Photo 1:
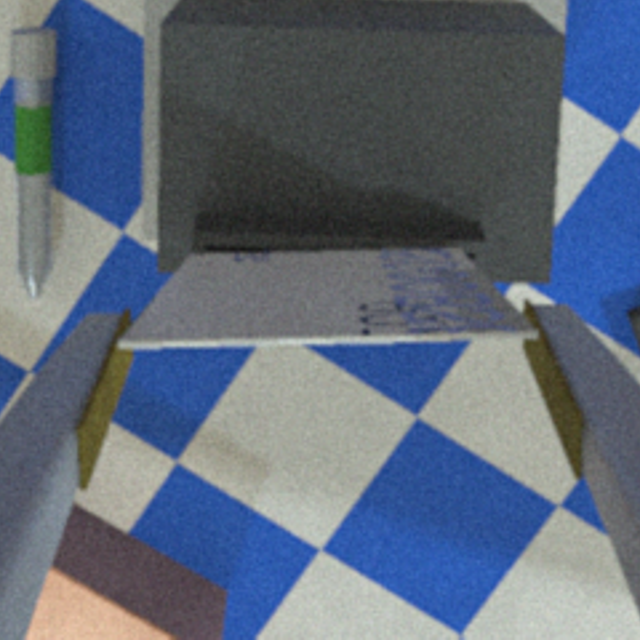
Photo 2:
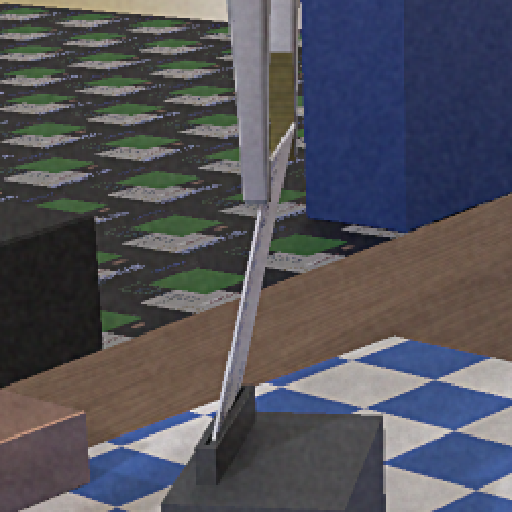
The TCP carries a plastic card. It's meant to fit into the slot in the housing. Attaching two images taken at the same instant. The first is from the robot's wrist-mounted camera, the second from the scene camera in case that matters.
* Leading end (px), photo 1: x=324, y=253
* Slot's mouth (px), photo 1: x=339, y=252
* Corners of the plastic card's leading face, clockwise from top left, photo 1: x=197, y=254, x=452, y=248, x=452, y=252, x=197, y=258
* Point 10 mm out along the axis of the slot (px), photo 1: x=340, y=271
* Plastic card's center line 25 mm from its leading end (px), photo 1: x=325, y=271
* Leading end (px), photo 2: x=227, y=410
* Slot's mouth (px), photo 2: x=225, y=414
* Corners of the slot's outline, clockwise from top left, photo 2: x=240, y=387, x=244, y=387, x=209, y=443, x=205, y=443
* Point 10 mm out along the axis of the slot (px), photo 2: x=224, y=383
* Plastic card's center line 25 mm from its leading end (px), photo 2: x=242, y=335
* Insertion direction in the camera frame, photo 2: [0.02, 0.93, 0.36]
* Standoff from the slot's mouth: 0.3 mm
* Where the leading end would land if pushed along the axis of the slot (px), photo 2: x=227, y=411
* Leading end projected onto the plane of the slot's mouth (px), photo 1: x=324, y=252
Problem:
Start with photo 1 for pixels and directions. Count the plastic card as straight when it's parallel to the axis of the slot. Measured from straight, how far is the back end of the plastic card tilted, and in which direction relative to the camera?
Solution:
13°, toward the camera
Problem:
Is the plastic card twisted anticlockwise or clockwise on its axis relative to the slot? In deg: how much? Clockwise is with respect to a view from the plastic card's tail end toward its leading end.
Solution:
3° anticlockwise
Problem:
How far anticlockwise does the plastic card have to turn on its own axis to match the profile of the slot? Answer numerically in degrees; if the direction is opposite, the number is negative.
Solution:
-3
